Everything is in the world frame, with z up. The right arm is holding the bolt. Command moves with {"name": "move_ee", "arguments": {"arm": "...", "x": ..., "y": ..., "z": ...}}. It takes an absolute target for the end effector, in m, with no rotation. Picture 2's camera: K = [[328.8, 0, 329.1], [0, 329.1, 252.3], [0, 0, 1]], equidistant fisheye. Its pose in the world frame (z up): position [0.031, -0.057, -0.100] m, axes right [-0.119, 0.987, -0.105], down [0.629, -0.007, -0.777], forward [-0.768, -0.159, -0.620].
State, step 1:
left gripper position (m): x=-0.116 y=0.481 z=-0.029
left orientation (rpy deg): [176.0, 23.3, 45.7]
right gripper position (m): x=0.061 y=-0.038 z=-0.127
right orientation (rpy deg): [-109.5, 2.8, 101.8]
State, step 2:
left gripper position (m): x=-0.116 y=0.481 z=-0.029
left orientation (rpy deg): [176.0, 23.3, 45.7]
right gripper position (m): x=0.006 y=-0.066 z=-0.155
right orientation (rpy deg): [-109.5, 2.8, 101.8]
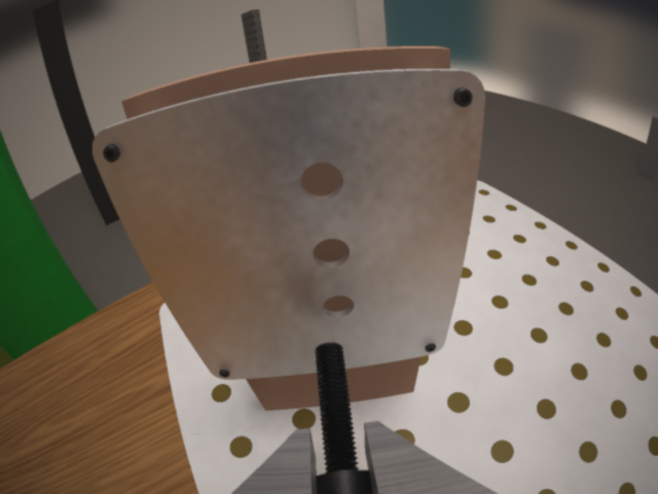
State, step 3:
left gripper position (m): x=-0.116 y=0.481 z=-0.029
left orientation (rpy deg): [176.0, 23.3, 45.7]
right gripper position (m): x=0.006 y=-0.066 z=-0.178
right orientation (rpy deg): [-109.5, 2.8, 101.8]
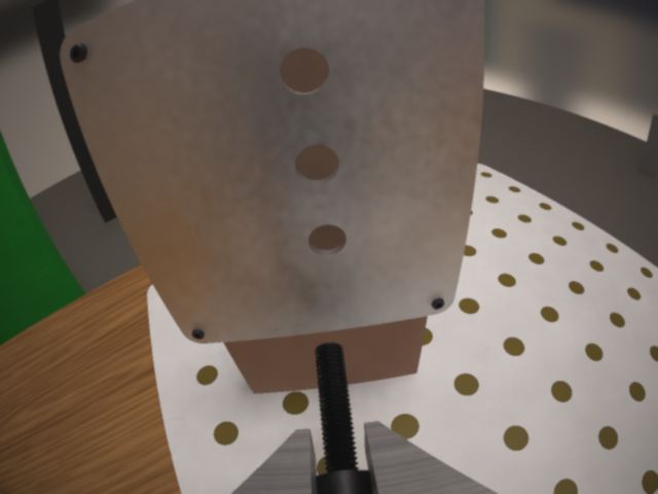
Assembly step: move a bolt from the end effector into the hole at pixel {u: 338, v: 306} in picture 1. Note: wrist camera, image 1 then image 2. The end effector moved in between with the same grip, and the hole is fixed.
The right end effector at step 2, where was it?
x=0.006 y=-0.066 z=-0.155
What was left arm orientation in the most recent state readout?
[176.0, 23.3, 45.7]
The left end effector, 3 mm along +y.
{"name": "move_ee", "arguments": {"arm": "left", "x": -0.116, "y": 0.484, "z": -0.029}}
